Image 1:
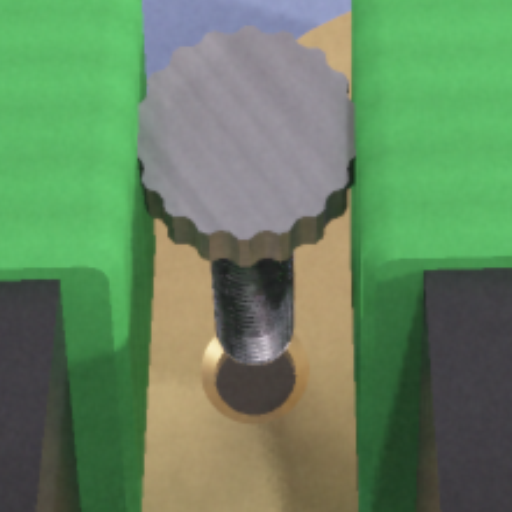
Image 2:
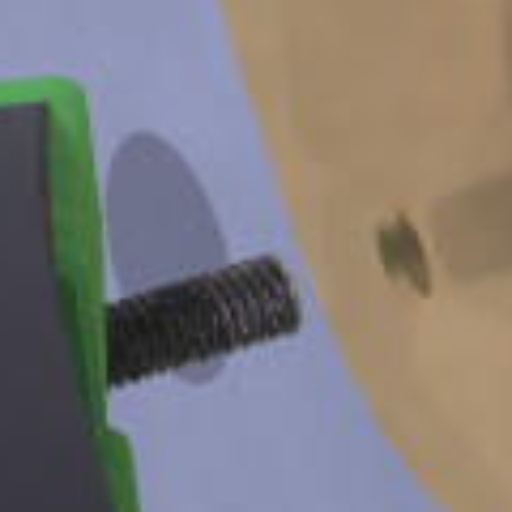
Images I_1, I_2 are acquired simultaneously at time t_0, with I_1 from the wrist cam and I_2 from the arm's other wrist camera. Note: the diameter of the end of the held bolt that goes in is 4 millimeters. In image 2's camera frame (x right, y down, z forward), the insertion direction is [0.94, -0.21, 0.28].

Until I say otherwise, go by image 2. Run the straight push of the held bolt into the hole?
Yes. It's lined up and straight, so guide it straight in.
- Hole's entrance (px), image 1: (255, 370)
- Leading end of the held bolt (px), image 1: (254, 328)
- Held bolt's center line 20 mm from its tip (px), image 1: (248, 166)
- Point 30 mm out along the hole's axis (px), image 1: (242, 127)
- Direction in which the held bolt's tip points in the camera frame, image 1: [-0.06, 0.56, 0.83]
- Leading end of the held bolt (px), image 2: (284, 292)
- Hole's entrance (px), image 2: (403, 258)
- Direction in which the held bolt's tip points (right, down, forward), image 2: [0.93, -0.21, 0.29]
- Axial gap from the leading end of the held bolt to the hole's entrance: 6.1 mm
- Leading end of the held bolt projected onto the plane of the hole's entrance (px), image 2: (402, 256)
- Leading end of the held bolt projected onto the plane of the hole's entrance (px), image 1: (257, 370)

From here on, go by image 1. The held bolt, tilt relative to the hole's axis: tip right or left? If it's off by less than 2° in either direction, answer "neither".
neither

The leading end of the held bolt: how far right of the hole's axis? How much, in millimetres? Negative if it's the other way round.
0.1

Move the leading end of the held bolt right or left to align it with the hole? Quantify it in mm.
Left, 0.1 mm
